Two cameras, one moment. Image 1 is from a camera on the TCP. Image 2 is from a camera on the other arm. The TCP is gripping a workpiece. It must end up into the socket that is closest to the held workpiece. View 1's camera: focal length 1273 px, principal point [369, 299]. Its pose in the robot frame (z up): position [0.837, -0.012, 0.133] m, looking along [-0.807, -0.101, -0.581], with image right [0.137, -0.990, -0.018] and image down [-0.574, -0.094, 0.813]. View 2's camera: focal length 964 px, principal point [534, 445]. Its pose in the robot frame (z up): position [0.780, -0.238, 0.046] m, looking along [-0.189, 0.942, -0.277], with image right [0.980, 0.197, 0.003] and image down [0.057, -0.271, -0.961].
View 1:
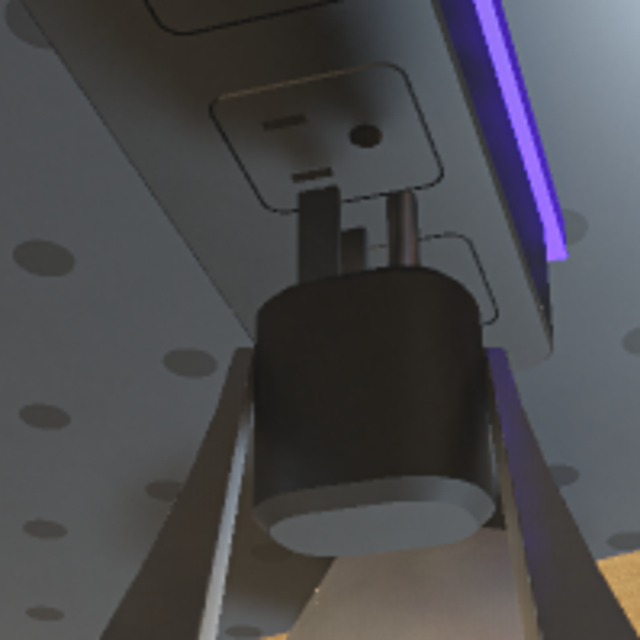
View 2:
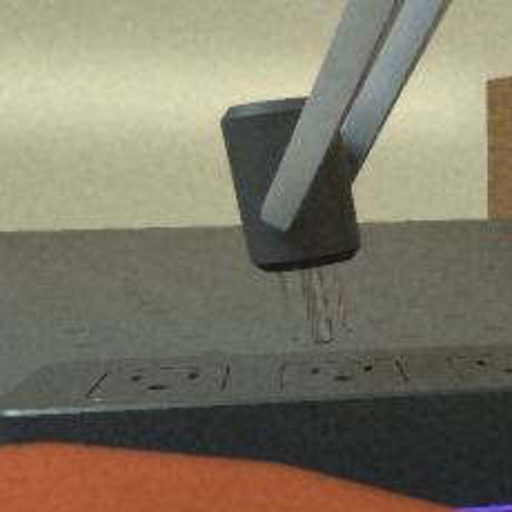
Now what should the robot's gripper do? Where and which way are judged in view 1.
Tilt the workpiece's back end 3 degrees left and 7 degrees toward the camera, pivoting on its tip. Move the workpiece 5.8 mm left and 2.7 mm toward the camera. Then slide it straight in.
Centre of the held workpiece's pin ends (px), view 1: [364, 204]
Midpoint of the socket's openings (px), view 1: [329, 143]
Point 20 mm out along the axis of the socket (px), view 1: [324, 244]
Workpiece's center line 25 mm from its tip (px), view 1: [369, 351]
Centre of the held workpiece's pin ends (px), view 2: [322, 337]
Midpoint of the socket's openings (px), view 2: [343, 373]
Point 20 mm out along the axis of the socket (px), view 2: [338, 290]
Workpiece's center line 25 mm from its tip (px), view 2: [301, 228]
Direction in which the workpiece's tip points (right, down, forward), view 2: [0.13, 0.94, 0.31]
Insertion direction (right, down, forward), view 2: [0.00, 0.96, 0.28]
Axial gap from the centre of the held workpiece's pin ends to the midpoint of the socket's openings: 9.7 mm
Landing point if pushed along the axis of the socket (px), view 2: [325, 378]
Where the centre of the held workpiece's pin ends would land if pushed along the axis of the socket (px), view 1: [366, 156]

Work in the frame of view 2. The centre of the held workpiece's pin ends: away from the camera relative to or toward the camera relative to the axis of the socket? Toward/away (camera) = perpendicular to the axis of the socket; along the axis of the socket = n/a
Toward

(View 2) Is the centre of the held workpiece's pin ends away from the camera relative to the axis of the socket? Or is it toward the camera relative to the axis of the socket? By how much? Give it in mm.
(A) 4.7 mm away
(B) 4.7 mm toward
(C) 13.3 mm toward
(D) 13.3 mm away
B
